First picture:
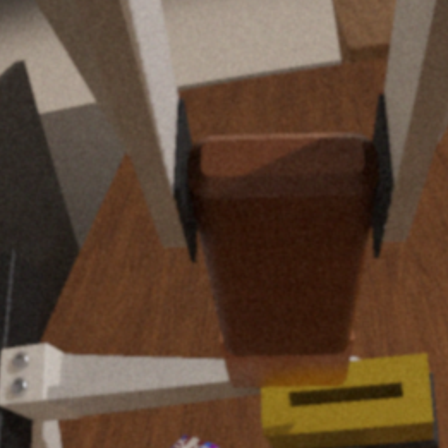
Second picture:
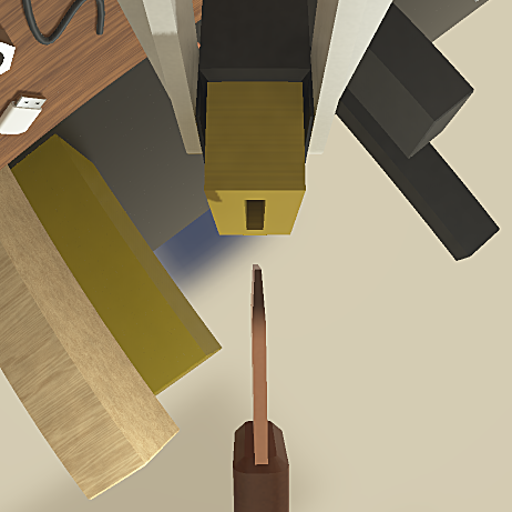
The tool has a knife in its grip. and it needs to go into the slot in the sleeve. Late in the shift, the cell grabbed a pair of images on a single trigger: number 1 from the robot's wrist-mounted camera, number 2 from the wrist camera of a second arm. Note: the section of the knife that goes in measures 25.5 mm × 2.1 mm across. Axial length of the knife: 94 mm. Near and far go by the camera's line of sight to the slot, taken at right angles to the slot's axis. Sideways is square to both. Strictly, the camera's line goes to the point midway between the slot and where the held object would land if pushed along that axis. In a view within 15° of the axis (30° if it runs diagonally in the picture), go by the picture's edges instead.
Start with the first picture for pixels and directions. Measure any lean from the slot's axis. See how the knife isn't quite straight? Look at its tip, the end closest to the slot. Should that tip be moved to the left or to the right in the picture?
Right
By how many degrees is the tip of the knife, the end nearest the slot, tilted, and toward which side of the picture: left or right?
9° to the left
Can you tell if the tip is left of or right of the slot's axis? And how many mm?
Left, 10.7 mm
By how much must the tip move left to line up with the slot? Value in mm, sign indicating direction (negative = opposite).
-10.7
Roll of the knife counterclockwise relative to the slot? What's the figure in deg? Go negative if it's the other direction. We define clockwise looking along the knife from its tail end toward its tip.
-1
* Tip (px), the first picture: (287, 384)
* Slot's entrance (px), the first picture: (345, 394)
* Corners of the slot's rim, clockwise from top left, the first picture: (287, 392), (402, 381), (403, 397), (288, 407)
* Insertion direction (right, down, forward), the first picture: [0.17, 0.37, 0.91]
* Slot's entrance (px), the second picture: (254, 216)
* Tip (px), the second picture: (256, 266)
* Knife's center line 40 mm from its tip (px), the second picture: (260, 481)
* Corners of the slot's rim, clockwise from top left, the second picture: (244, 200), (265, 200), (263, 229), (246, 229)
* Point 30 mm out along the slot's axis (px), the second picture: (254, 369)
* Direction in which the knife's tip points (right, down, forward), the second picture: [-0.02, -0.99, 0.12]
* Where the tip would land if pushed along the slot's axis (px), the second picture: (256, 202)
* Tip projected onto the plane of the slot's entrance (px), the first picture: (295, 397)
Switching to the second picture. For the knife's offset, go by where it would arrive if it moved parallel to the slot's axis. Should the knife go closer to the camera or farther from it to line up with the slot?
Farther
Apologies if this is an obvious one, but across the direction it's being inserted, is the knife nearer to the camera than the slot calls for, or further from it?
nearer
